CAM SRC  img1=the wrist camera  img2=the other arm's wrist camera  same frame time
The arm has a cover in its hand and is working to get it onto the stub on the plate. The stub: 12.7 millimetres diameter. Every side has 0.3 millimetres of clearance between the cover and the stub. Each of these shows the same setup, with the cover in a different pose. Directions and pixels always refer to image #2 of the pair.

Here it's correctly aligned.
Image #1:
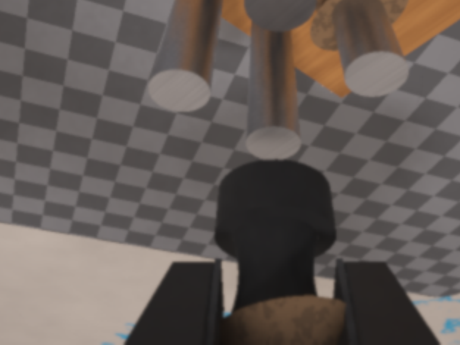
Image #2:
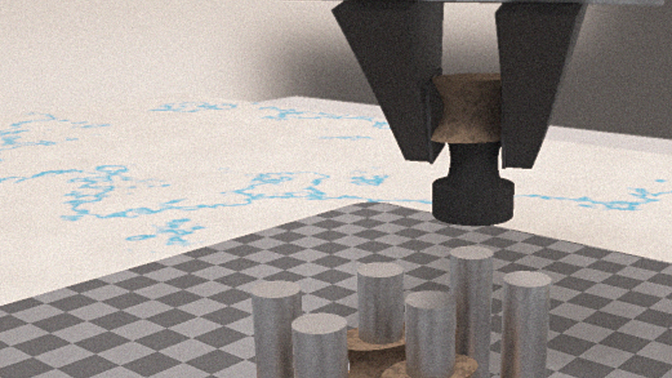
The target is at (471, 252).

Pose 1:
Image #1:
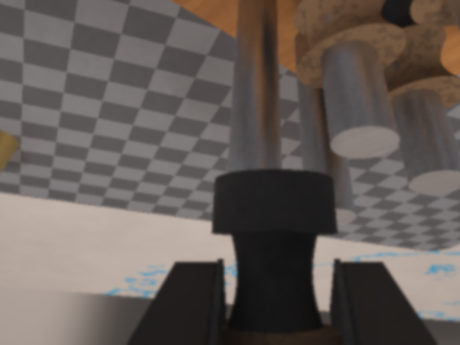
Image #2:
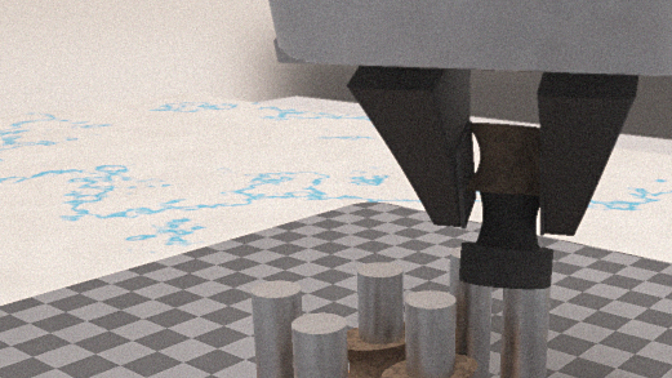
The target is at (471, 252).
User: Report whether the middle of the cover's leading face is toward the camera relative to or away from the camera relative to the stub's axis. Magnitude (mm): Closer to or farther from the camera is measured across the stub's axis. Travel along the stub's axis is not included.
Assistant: toward, 32.9 mm
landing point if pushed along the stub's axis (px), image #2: (504, 293)

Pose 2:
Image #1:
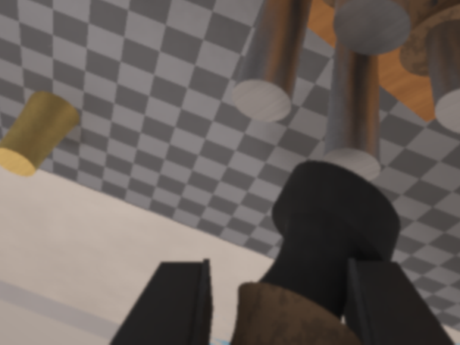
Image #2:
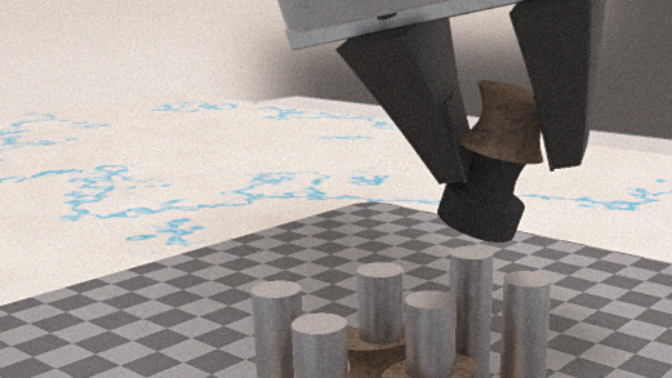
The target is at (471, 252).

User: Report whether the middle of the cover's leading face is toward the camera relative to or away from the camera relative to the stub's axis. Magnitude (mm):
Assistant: toward, 2.1 mm
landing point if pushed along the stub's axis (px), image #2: (474, 254)

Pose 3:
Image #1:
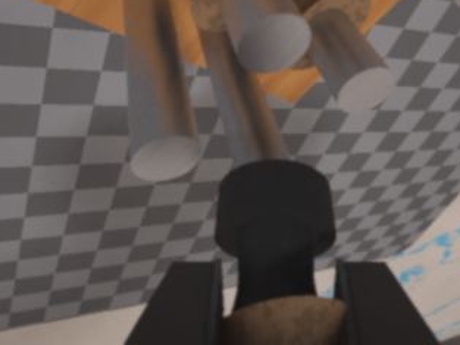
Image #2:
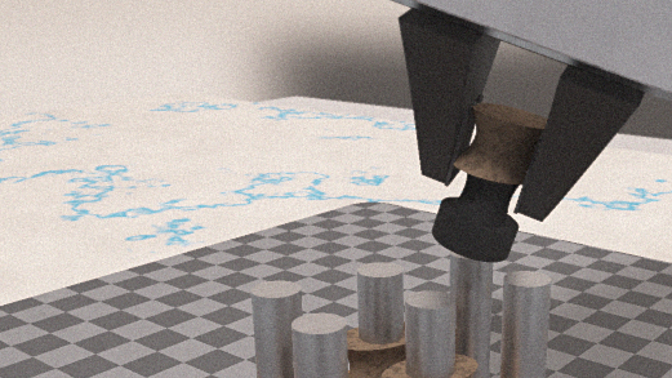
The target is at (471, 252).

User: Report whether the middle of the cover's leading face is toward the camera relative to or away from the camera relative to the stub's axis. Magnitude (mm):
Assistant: toward, 2.5 mm
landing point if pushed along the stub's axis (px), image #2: (469, 255)

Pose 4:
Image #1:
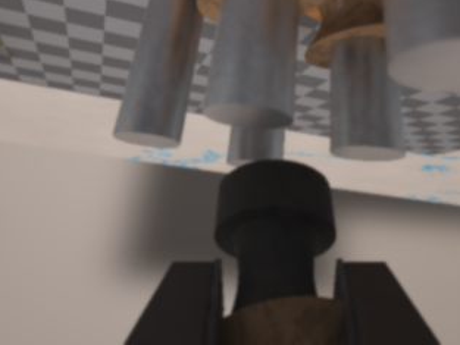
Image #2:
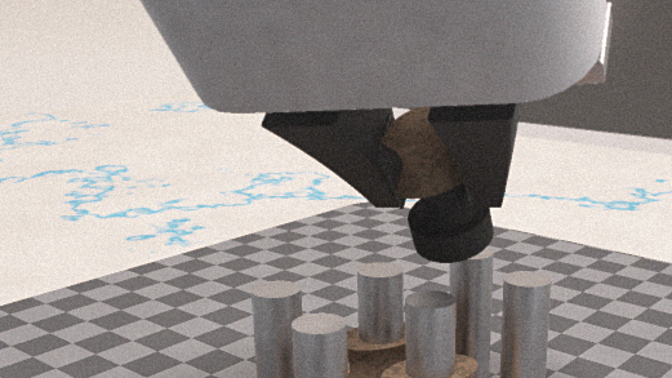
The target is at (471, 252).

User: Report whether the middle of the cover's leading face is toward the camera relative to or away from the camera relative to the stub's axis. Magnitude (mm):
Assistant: toward, 1.6 mm
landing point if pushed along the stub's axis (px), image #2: (453, 253)
